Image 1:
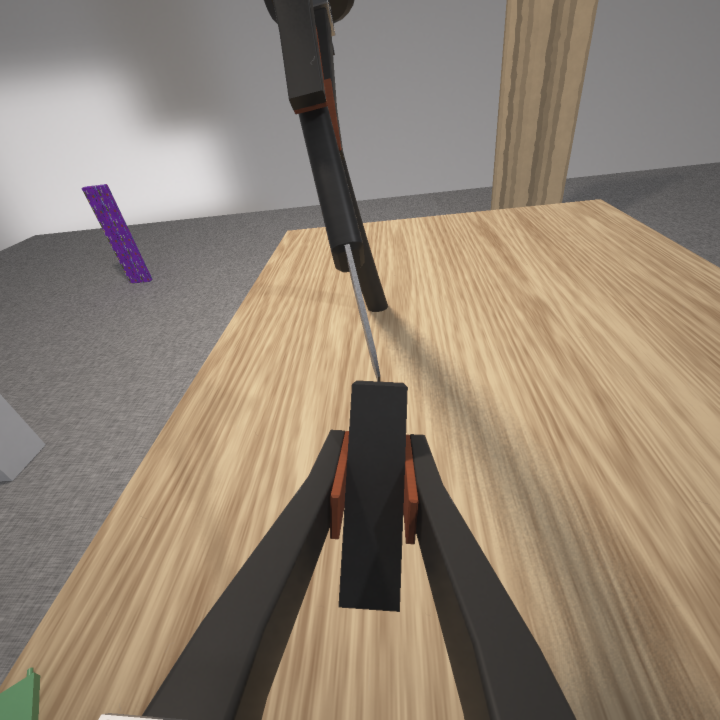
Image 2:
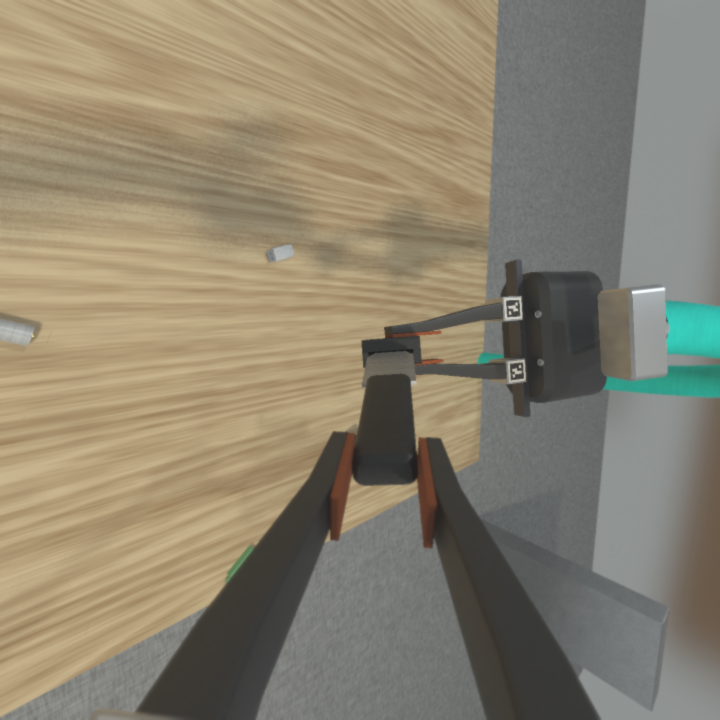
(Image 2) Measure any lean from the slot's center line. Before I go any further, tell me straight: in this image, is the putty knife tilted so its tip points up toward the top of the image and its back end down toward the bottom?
Yes
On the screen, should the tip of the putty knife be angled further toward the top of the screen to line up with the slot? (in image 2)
No
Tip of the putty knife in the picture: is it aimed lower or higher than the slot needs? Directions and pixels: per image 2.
higher
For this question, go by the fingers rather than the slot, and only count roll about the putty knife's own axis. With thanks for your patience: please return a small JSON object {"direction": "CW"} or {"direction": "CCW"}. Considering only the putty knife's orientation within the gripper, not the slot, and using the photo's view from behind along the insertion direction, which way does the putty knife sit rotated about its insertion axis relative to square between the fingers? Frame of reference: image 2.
{"direction": "CCW"}
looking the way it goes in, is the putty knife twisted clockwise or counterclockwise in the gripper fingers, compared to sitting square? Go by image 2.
counterclockwise
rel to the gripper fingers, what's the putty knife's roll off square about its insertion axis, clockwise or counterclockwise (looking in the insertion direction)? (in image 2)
counterclockwise
